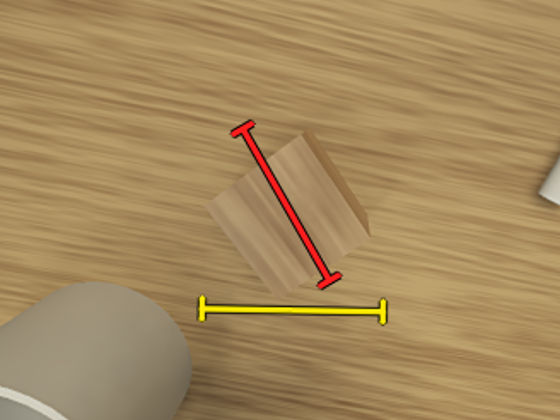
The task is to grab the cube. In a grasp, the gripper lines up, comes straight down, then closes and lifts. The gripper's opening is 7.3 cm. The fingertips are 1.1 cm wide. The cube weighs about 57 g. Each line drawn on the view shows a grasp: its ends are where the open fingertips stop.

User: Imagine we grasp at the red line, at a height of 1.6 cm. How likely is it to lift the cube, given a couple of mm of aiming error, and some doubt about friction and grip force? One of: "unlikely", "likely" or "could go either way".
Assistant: likely
